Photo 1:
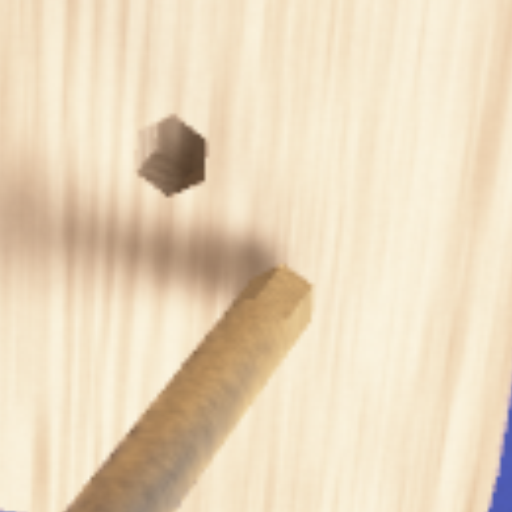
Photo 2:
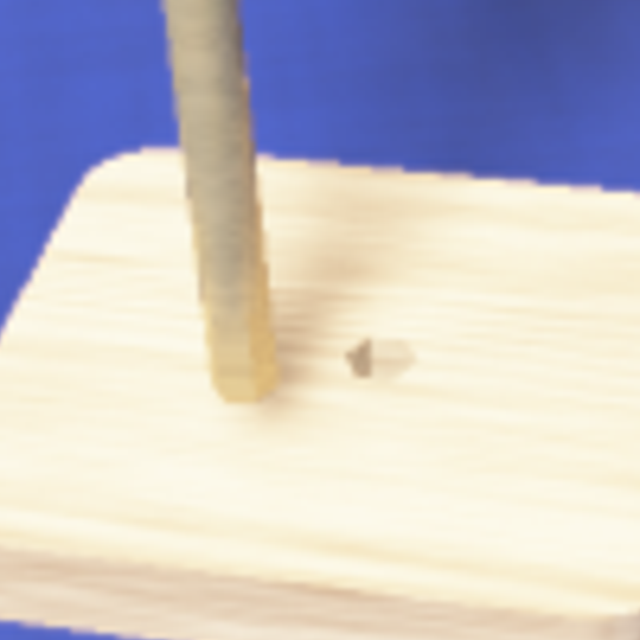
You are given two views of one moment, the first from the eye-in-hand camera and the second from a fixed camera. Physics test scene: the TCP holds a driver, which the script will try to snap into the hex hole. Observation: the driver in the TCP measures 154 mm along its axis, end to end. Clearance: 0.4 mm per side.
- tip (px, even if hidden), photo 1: (283, 297)
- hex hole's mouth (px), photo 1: (171, 156)
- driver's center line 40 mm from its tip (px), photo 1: (150, 473)
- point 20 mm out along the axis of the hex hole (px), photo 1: (117, 215)
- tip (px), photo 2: (245, 387)
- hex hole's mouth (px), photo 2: (381, 358)
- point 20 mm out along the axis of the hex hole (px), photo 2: (372, 189)
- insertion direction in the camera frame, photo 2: [0.05, 0.76, 0.65]
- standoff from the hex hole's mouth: 4.5 mm
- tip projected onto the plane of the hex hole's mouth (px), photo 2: (248, 424)
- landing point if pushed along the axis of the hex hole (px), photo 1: (292, 283)
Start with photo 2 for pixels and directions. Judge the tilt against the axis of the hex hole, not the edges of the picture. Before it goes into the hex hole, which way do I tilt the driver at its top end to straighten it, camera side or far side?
Camera side
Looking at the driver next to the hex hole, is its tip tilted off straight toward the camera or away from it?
Its tip is tilted off toward the camera.
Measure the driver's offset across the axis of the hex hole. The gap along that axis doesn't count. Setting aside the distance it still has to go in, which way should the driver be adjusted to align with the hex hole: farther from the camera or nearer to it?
Farther
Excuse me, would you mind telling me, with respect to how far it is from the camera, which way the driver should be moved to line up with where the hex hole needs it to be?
Farther from the camera
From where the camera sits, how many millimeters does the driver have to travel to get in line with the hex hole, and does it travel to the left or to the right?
13.3 mm, to the right
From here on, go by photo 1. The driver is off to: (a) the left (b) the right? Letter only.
b
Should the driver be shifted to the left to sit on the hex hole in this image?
Yes
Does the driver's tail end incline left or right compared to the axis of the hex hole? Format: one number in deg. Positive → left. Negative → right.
4.4
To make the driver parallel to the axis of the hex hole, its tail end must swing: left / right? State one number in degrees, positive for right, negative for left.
4.4
